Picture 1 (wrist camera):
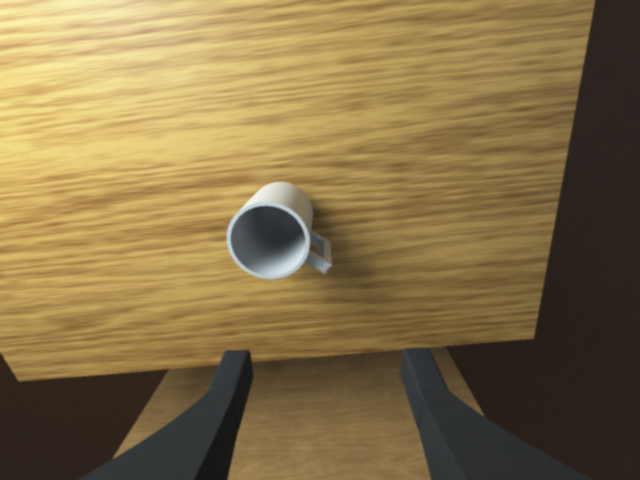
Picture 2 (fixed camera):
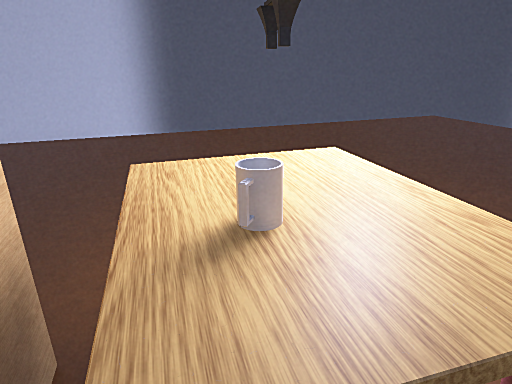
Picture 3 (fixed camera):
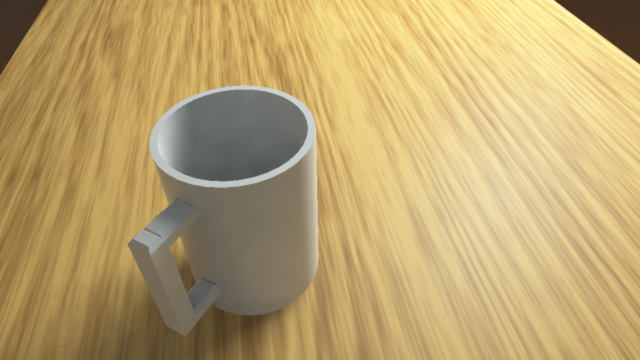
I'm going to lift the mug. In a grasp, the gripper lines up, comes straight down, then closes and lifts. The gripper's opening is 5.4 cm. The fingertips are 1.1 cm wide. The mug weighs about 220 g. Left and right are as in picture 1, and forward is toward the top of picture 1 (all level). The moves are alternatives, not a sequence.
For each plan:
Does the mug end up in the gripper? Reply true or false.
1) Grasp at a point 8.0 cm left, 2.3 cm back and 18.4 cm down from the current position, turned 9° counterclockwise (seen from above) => true
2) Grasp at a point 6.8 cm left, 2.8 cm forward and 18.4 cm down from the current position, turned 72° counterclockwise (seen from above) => false
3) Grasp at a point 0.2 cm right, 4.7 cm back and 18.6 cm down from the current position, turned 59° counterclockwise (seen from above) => true
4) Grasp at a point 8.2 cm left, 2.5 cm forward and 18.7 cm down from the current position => false
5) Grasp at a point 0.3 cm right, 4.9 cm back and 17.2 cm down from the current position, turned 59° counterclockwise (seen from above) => false
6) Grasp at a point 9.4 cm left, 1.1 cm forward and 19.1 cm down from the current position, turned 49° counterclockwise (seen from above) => false
